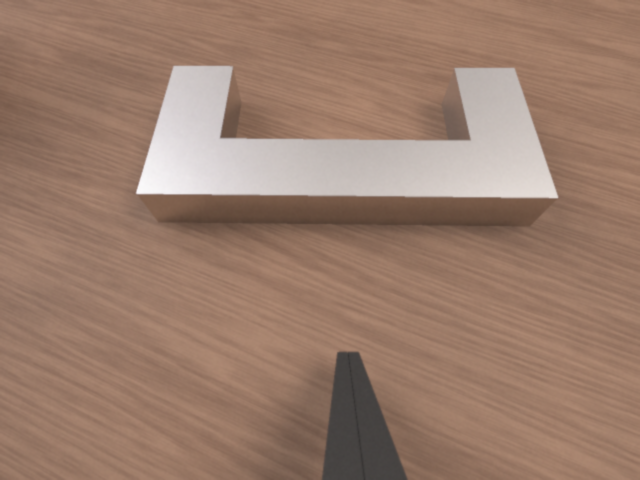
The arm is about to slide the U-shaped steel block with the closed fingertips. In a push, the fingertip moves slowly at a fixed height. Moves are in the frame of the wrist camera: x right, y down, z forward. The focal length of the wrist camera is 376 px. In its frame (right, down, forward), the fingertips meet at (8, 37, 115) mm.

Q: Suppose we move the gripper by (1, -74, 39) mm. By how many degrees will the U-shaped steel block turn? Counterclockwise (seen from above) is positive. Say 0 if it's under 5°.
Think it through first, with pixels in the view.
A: The push goes from (347, 362) to (343, 151).
In the view, it goes mostly up.
The center of mass is at (343, 158).
The push's line passes through the center of mass.
Pushing up, through the center of mass, slides it with almost no turn.
Answer: 0

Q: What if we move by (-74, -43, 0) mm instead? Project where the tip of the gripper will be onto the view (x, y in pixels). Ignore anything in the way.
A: (105, 222)
